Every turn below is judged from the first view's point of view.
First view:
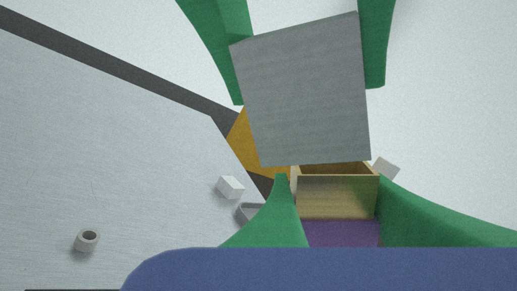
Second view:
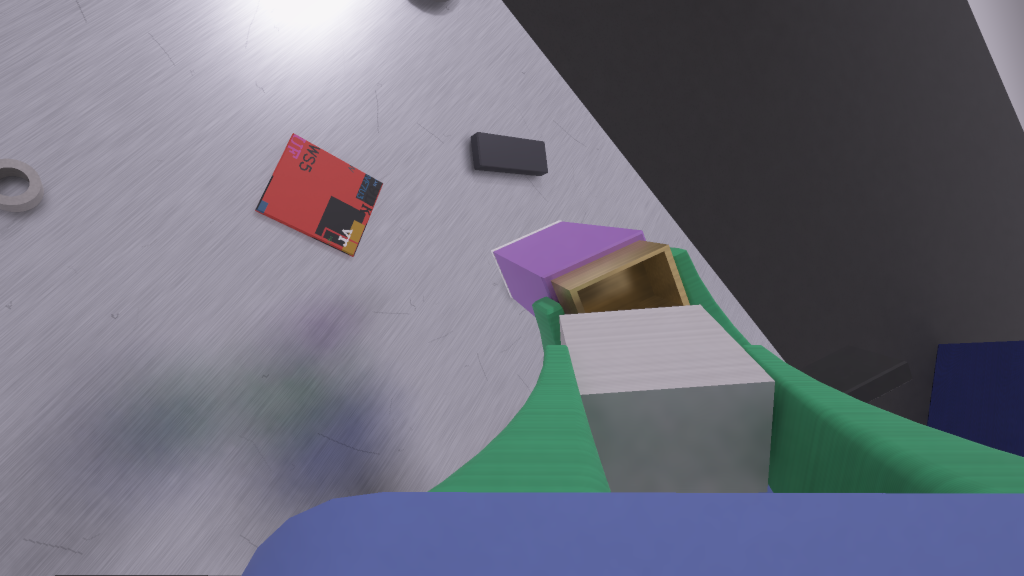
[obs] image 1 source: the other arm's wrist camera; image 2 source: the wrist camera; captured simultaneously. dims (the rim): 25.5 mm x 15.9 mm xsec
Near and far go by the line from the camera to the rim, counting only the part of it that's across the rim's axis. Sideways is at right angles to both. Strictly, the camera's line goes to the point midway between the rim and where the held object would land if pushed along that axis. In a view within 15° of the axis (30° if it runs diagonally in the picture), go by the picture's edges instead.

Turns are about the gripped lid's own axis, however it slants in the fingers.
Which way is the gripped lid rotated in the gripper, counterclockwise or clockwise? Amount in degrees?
counterclockwise, 5°
